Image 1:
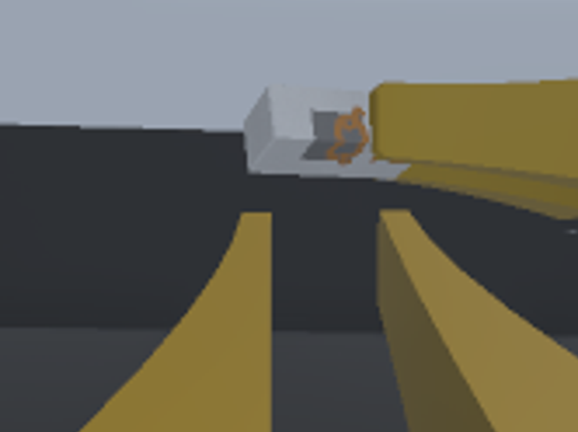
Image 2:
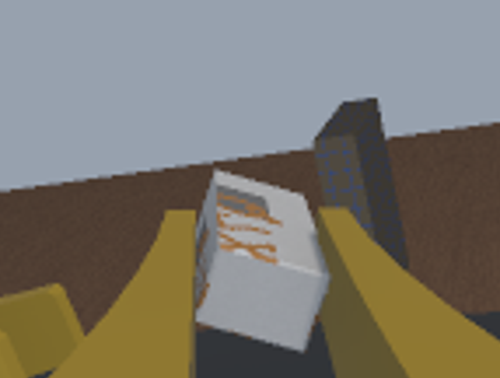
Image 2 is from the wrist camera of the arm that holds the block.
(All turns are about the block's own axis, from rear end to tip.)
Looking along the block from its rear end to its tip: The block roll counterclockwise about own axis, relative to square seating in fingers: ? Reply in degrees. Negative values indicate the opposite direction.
-17
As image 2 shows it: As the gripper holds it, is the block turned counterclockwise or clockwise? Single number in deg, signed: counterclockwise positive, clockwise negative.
-17
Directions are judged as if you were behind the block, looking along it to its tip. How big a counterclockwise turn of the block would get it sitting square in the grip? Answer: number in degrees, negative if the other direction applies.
17
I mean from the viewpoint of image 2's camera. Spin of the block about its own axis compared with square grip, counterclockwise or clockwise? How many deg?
17° clockwise
